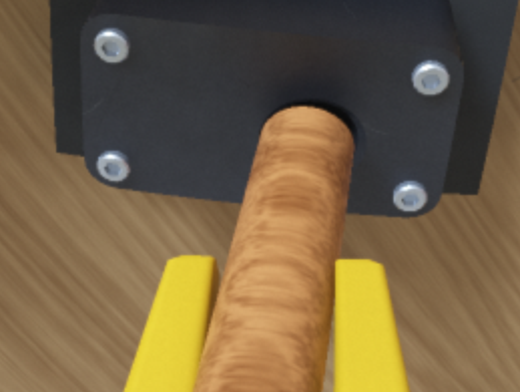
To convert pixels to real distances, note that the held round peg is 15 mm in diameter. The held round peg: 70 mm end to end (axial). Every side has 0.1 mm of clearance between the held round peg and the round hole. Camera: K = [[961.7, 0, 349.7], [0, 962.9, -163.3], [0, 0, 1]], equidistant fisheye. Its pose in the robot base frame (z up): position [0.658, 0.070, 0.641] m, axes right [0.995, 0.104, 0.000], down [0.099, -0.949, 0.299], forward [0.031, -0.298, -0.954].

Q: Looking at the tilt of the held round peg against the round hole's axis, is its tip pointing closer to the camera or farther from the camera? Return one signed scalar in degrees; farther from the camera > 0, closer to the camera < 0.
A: -2
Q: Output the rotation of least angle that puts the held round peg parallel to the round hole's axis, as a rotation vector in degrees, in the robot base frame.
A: [-2, 4, 0]
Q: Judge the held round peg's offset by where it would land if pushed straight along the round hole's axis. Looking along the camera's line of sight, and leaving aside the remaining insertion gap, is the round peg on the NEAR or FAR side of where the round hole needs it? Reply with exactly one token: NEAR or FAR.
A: NEAR
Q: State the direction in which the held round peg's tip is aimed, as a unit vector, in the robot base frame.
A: [0.08, 0.04, -1.00]
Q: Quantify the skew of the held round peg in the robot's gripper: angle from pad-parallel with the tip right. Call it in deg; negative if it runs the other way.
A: 5
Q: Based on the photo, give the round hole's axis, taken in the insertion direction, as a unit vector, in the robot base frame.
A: [0.00, 0.00, -1.00]
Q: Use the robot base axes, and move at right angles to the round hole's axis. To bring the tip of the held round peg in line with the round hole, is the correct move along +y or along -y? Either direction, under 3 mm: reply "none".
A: -y
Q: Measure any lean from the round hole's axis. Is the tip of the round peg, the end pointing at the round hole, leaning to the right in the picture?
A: Yes
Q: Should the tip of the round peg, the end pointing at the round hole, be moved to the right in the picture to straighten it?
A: No
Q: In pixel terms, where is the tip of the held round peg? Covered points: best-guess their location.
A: [307, 141]
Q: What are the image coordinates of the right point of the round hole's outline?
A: [358, 146]
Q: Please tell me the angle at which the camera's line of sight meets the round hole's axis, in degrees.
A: 36 degrees
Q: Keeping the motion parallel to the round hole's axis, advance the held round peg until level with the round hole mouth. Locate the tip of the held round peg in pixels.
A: [308, 124]
